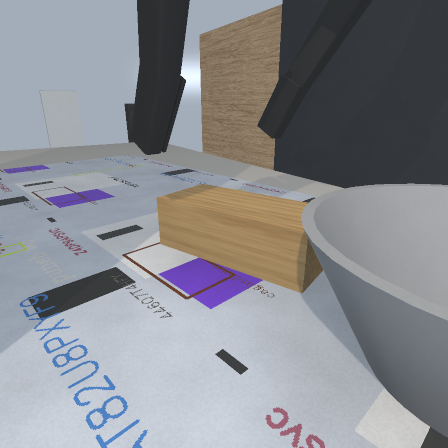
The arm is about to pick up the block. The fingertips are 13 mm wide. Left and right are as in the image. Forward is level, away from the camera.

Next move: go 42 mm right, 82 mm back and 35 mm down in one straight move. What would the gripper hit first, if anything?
The bowl
